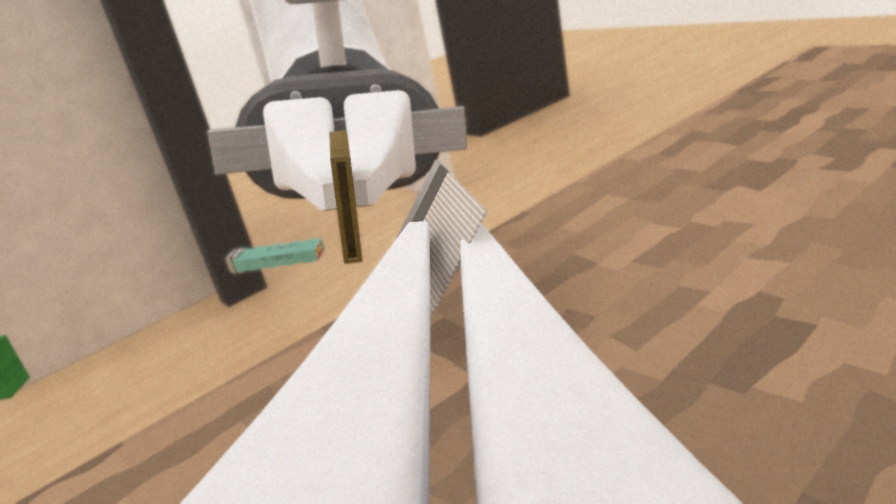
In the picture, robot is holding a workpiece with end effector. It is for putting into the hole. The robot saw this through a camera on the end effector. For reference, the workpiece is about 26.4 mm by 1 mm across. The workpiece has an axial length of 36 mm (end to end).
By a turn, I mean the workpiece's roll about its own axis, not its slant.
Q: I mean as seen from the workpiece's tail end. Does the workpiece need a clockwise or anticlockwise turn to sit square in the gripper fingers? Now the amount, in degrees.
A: 30 degrees anticlockwise
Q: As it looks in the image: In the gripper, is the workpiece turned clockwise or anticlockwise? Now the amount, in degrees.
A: 30 degrees clockwise
